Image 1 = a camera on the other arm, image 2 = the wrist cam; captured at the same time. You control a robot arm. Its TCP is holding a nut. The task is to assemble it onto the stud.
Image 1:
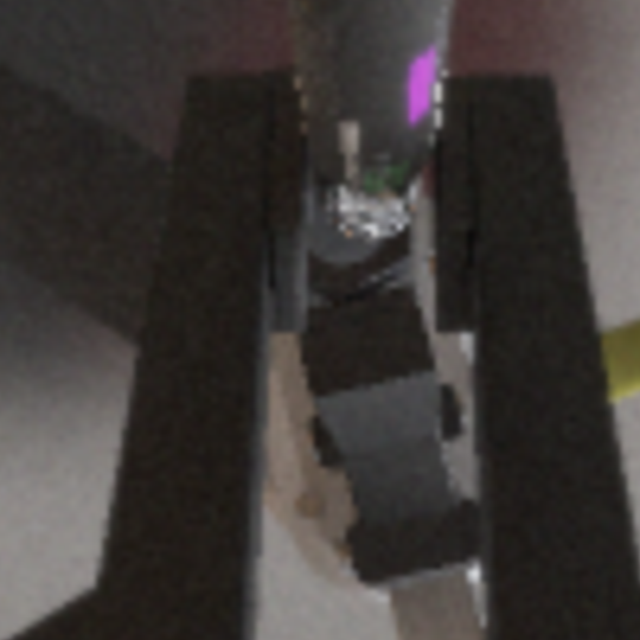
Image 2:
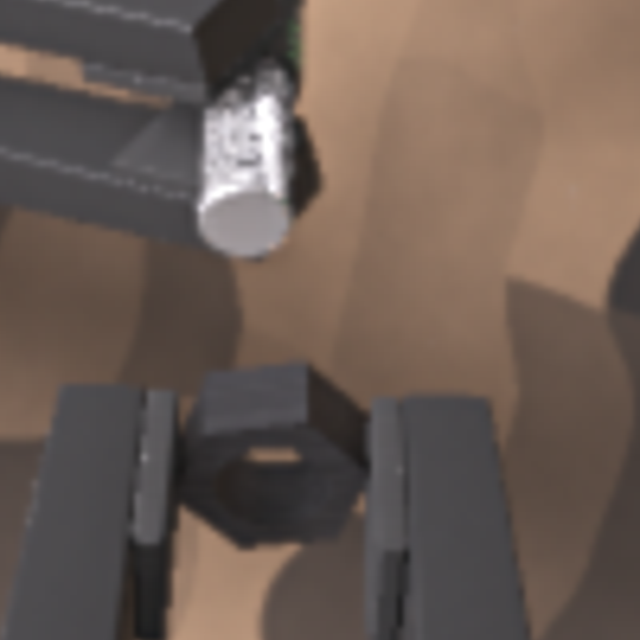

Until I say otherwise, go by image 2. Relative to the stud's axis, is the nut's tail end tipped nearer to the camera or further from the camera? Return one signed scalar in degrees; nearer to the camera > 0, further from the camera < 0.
0
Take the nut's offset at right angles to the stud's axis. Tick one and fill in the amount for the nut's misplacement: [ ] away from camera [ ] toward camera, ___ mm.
Away from camera, 1.9 mm
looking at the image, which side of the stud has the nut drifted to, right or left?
right
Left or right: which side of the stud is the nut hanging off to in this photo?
right
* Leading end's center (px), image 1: (343, 221)
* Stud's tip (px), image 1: (370, 194)
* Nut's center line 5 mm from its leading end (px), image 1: (344, 232)
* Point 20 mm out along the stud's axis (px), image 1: (370, 242)
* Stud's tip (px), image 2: (244, 223)
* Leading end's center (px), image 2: (273, 424)
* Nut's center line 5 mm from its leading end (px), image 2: (272, 471)
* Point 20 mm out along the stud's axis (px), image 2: (235, 386)
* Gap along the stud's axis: 2.20 cm
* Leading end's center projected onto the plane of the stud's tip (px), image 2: (278, 241)
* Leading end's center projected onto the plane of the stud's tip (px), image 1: (339, 166)
